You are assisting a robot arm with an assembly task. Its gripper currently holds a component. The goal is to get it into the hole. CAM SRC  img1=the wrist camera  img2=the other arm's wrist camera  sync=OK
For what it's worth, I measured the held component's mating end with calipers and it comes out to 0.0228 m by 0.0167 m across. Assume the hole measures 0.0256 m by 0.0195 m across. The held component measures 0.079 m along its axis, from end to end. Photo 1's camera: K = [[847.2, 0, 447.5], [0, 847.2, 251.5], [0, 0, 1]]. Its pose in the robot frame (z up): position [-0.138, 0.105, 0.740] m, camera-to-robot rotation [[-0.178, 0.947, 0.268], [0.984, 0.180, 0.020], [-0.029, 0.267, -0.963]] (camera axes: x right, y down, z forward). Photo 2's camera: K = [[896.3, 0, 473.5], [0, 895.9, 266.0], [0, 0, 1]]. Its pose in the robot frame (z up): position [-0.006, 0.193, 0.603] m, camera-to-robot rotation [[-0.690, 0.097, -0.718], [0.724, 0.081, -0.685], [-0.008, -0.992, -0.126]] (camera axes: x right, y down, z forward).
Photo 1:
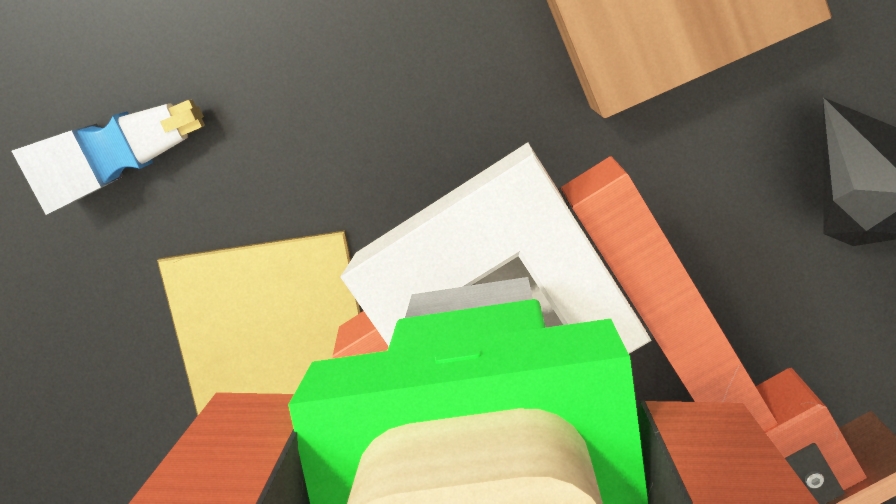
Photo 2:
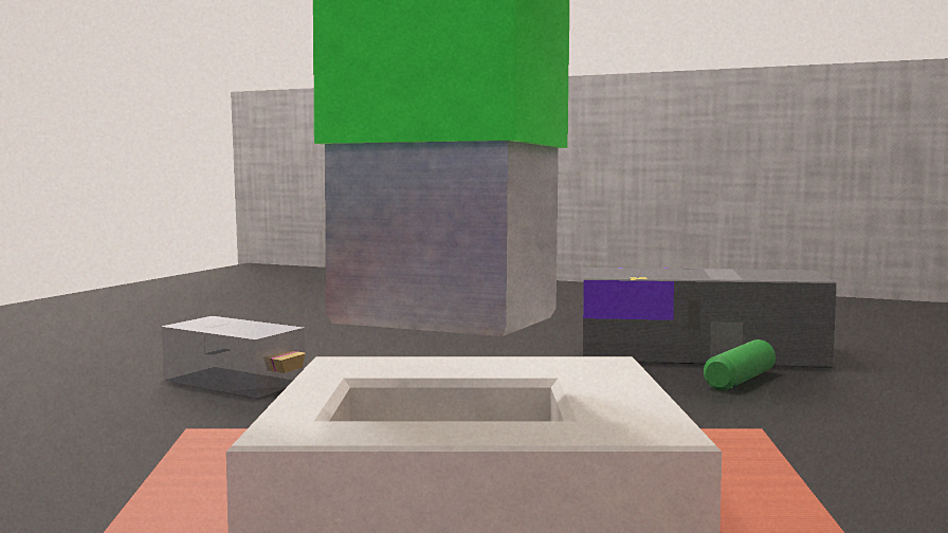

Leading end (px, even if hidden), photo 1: [476, 324]
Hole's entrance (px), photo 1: [491, 328]
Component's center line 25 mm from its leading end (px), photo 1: [475, 370]
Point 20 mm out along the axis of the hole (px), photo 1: [491, 362]
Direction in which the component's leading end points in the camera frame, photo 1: [0.04, -0.23, 0.97]
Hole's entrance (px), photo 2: [448, 397]
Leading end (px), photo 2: [444, 320]
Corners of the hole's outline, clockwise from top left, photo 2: [350, 379], [551, 379], [566, 418], [324, 418]
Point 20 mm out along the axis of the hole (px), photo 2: [447, 226]
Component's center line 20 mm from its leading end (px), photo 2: [444, 153]
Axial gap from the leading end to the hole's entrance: 8 mm
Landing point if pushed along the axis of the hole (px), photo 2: [444, 388]
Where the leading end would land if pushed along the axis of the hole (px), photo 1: [476, 311]
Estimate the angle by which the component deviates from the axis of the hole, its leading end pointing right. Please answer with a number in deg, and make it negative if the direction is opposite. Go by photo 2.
0
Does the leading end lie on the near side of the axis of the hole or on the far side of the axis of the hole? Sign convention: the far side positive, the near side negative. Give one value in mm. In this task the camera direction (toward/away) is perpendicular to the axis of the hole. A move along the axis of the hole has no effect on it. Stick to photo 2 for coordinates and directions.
5
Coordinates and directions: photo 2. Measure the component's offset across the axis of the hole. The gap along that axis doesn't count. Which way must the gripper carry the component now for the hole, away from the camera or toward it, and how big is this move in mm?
Toward the camera, 5 mm.
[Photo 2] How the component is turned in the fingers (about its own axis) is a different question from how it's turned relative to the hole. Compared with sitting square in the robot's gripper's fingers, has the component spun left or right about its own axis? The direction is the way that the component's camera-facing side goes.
Right
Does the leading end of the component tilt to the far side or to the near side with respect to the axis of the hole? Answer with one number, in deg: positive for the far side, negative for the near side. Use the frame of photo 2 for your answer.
0
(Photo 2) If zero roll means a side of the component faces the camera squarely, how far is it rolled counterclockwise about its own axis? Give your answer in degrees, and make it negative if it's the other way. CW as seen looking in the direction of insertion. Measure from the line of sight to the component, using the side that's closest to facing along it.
-26
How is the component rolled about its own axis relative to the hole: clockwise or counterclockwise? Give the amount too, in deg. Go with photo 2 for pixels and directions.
24° clockwise
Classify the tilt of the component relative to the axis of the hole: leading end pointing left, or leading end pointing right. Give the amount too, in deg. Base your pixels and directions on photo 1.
0°
